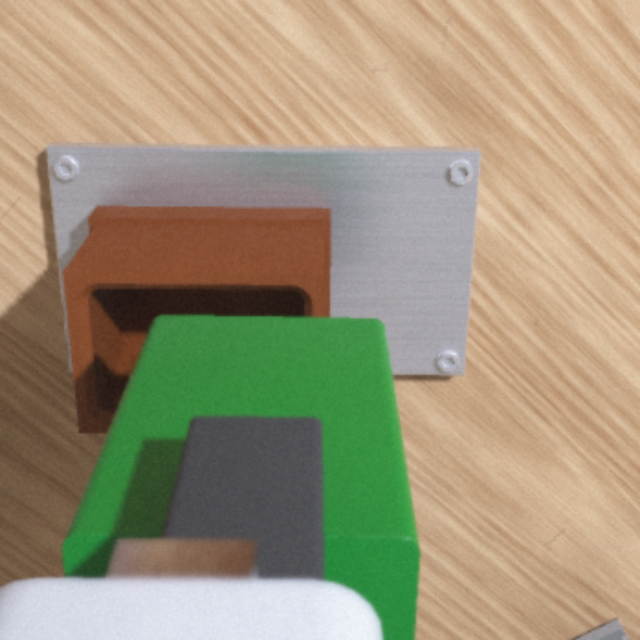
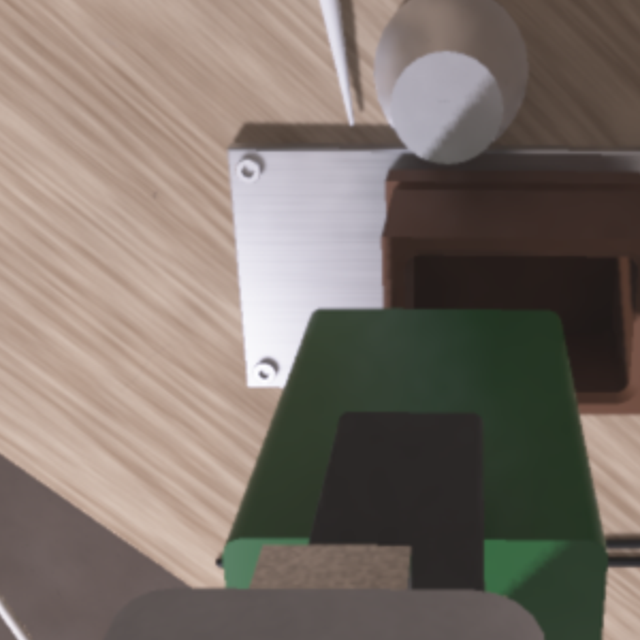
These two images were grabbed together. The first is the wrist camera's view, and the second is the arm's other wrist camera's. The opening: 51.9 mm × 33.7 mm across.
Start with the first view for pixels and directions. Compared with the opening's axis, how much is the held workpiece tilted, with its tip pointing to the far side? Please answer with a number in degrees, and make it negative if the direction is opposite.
-0.3
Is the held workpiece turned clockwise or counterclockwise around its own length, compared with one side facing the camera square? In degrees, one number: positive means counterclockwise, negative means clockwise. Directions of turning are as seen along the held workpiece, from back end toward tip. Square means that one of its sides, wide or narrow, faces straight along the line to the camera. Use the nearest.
5.8
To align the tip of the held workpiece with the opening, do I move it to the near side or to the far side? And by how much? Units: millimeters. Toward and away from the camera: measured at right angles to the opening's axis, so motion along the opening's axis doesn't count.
6.5 mm to the far side
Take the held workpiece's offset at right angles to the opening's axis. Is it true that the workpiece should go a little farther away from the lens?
Yes
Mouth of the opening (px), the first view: (197, 356)
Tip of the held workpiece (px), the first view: (269, 384)
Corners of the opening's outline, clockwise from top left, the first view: (84, 291), (304, 293), (303, 417), (96, 416)
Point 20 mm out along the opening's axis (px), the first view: (187, 393)
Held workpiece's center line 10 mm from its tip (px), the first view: (266, 405)
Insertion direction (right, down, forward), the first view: [-0.01, -0.40, 0.92]
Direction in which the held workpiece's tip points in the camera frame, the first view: [-0.01, -0.40, 0.92]
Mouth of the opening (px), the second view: (520, 329)
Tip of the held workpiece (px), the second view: (435, 382)
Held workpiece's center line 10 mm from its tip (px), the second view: (434, 404)
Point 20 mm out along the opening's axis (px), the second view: (524, 367)
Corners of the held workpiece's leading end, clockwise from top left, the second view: (308, 307), (561, 310), (554, 452), (316, 450)
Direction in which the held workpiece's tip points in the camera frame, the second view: [-0.02, -0.39, 0.92]
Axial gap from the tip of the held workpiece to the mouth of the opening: 20.8 mm
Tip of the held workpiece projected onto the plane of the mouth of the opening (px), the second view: (438, 341)
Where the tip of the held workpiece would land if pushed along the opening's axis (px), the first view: (273, 345)
